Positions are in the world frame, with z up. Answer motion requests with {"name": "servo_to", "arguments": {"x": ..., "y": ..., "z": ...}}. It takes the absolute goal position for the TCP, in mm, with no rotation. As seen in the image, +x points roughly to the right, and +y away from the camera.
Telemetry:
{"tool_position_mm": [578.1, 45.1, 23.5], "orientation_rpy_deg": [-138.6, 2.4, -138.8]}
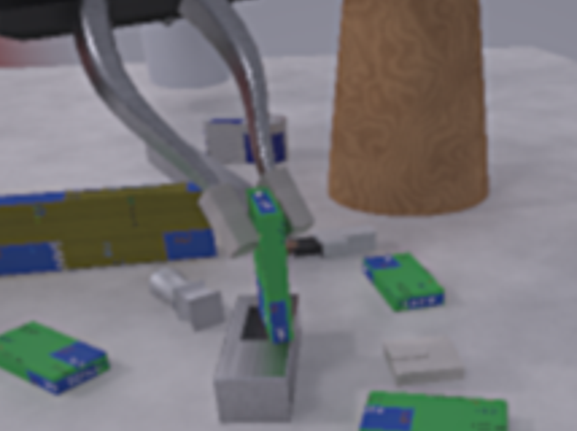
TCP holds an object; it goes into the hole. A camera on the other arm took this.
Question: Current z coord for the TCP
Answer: 23.5 mm
